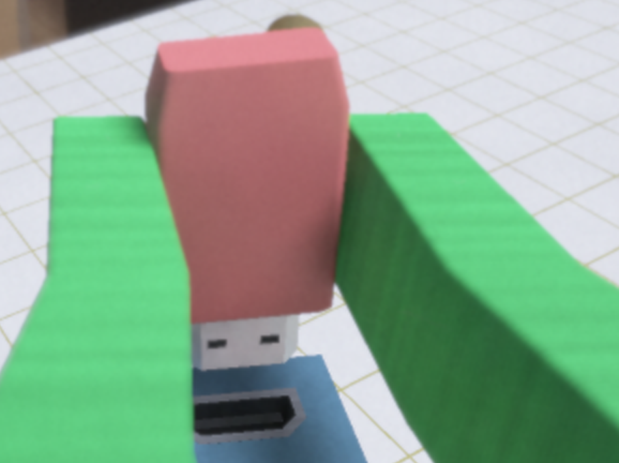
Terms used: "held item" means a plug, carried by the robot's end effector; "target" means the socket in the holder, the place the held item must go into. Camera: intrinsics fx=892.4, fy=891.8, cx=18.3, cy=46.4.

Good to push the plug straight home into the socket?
Yes. It's lined up and straight, so guide it straight in.
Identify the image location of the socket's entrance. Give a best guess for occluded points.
[237, 416]
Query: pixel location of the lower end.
[238, 353]
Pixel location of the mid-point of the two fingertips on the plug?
[233, 185]
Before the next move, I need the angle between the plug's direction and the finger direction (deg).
88.8
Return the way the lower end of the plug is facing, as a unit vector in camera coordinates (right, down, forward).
[0.09, 0.88, 0.46]
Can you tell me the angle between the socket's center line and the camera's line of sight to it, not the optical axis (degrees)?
40.2
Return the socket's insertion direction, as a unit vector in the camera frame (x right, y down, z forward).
[0.10, 0.88, 0.46]
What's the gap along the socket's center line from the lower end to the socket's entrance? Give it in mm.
11 mm
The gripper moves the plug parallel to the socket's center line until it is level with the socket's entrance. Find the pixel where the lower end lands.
[237, 415]
